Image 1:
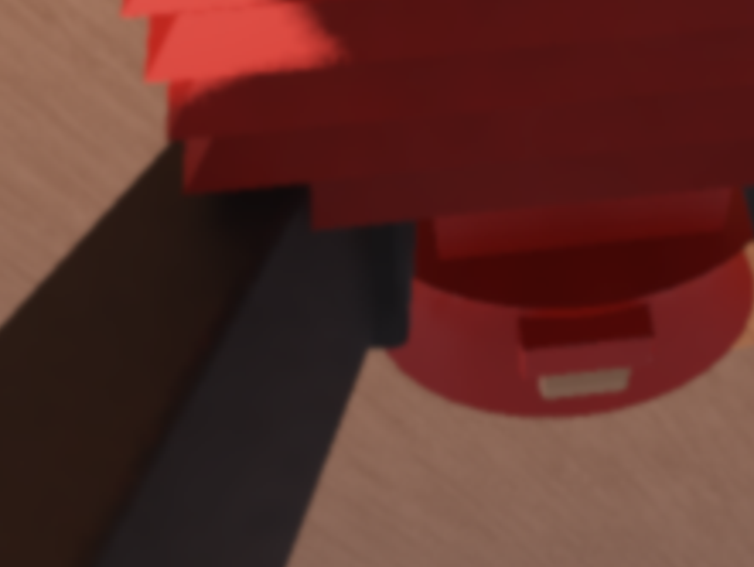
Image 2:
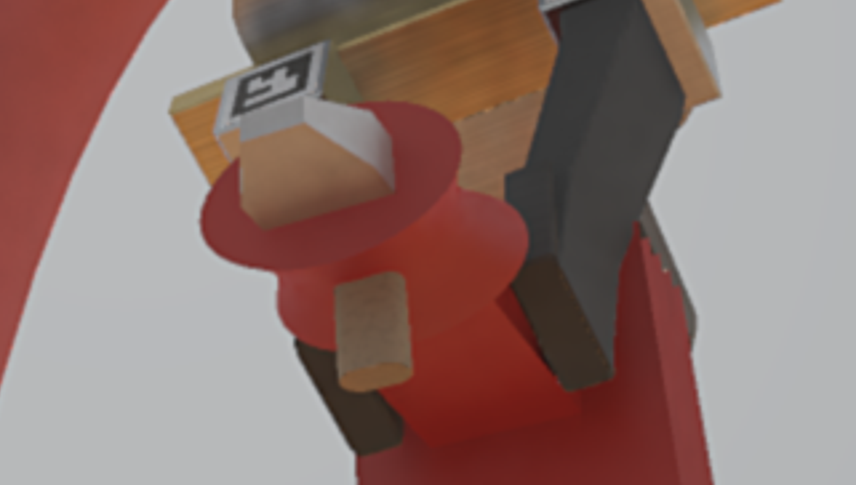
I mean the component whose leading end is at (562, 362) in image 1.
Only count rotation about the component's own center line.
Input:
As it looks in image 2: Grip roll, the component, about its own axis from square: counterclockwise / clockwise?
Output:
Clockwise

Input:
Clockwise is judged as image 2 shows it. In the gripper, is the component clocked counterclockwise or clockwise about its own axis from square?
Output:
Clockwise

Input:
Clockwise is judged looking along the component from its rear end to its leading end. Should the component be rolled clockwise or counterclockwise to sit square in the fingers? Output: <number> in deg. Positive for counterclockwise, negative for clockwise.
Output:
-5

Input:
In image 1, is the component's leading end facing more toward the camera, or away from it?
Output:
Away

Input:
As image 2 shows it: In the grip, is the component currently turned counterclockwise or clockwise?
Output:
Clockwise
